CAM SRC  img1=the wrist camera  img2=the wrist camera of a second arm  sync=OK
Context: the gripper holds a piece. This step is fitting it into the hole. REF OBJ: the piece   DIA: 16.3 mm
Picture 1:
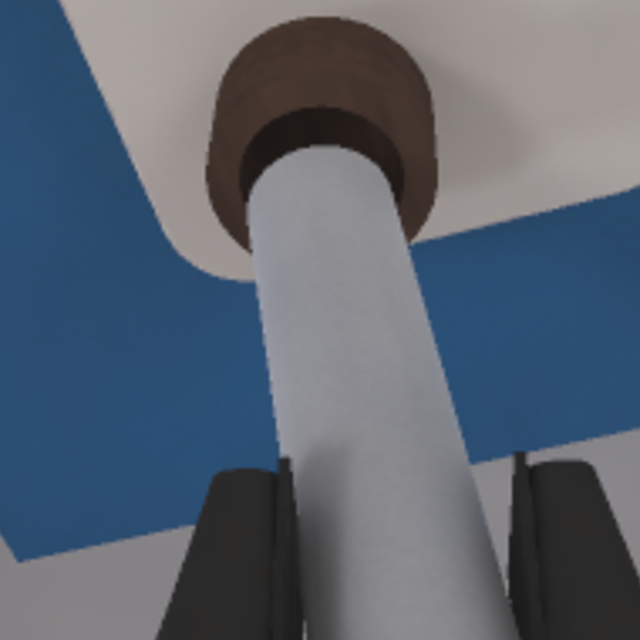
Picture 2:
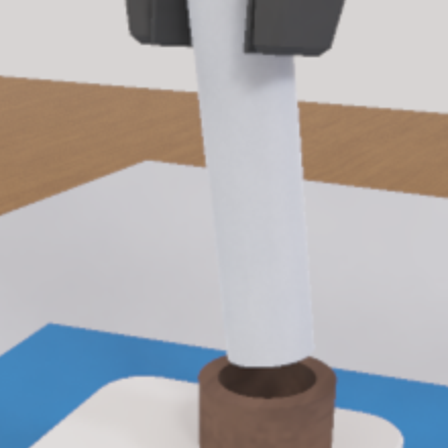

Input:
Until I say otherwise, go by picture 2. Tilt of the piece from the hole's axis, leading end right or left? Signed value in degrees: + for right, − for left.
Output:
6

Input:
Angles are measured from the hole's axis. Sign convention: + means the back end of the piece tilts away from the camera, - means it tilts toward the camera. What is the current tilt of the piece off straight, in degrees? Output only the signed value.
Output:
+4

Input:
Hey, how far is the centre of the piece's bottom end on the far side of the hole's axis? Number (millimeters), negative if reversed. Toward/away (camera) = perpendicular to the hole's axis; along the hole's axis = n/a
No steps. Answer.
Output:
0.7

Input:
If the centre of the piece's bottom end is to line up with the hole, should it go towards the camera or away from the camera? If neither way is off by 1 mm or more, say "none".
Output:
none
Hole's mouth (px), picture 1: [321, 180]
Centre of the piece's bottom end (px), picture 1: [320, 210]
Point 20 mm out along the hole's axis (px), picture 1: [317, 283]
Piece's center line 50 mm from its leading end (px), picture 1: [387, 523]
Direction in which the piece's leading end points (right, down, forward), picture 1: [-0.13, -0.62, 0.77]
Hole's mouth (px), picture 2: [267, 376]
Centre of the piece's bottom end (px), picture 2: [270, 351]
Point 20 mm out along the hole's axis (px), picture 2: [269, 274]
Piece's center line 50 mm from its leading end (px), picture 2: [244, 61]
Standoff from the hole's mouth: 4.9 mm
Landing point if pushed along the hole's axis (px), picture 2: [269, 375]
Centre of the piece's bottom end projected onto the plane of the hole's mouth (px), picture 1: [321, 187]
